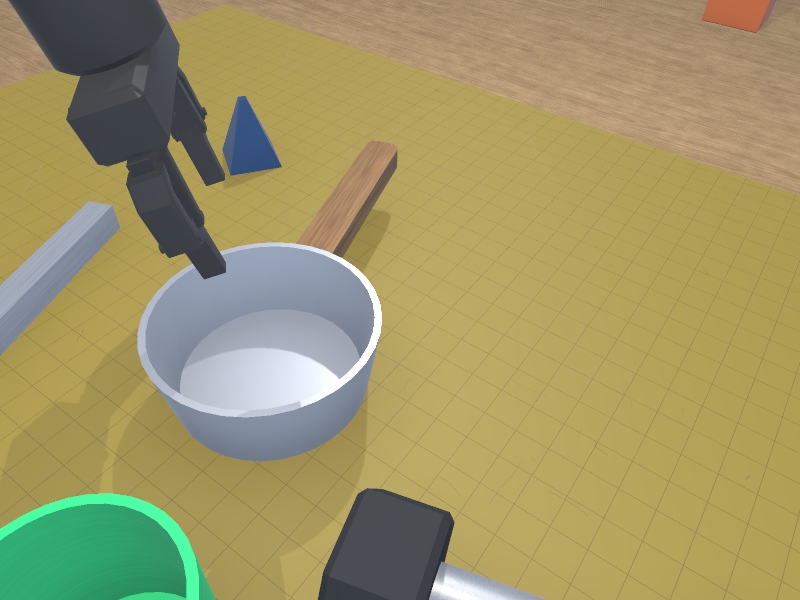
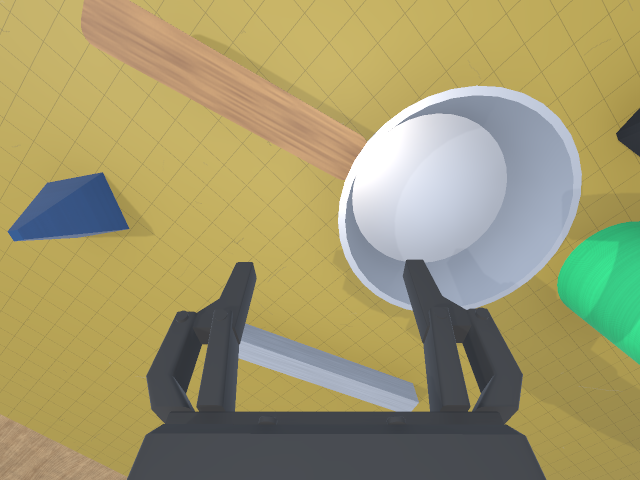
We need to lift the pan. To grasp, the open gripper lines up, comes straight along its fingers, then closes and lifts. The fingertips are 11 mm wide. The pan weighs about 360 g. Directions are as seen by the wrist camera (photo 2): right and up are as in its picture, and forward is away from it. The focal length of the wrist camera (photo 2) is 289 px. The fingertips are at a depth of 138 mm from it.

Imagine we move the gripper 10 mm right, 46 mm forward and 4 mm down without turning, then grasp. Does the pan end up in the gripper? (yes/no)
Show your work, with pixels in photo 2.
Open fingertips: (286, 269) and (398, 267)
Their height above the table: 18 mm
Way in: a finger hits the pan at (421, 311).
Answer: no
